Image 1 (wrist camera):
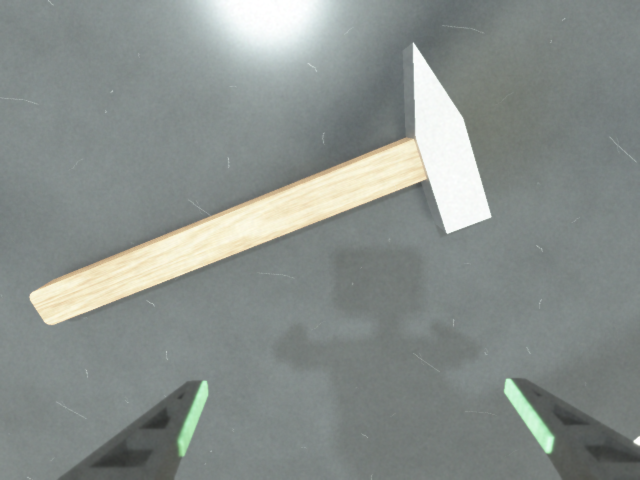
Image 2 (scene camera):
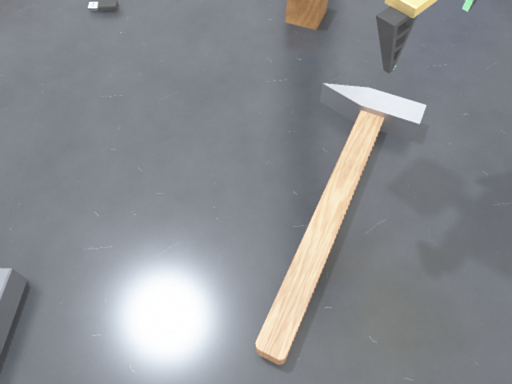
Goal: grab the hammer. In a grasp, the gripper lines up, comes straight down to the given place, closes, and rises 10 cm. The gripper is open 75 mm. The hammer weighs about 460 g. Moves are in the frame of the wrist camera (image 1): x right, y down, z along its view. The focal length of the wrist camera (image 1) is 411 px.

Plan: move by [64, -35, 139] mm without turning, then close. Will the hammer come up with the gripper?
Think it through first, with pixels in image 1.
Open fingertips: [380, 243] and [506, 242]
Their height above the table: 14 mm
Way in: clear.
Between the pads: nothing. They close 7 mm to the side of it.
Answer: No.
